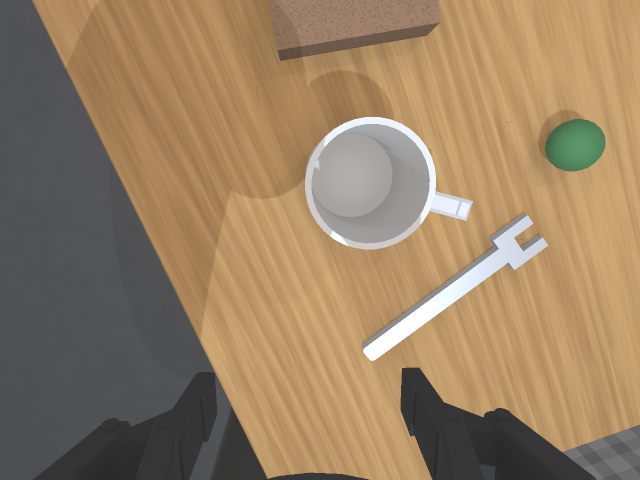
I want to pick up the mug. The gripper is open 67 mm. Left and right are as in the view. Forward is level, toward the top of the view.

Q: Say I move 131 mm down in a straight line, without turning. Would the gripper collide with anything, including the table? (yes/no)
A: no
